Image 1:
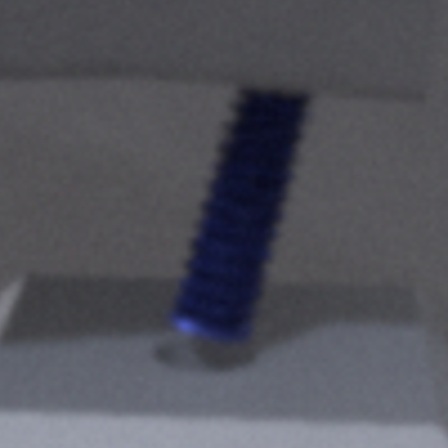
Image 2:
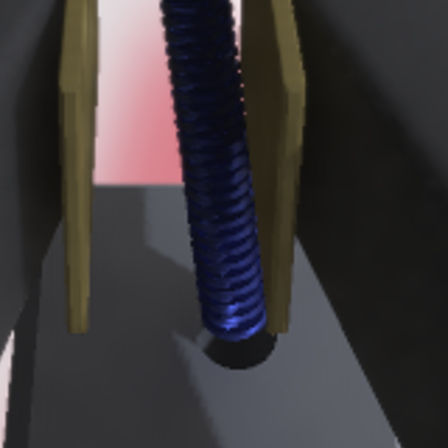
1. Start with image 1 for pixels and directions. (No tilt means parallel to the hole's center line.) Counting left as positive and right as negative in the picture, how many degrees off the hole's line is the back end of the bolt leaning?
-14°
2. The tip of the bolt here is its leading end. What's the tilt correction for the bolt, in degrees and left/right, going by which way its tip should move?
14° right
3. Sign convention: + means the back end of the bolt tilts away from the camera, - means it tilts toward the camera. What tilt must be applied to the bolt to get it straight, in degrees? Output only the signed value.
-7
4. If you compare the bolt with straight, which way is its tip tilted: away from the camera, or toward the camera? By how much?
Toward the camera, 7 degrees
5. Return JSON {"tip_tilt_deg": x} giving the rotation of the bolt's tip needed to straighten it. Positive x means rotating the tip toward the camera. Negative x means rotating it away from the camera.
{"tip_tilt_deg": -7}
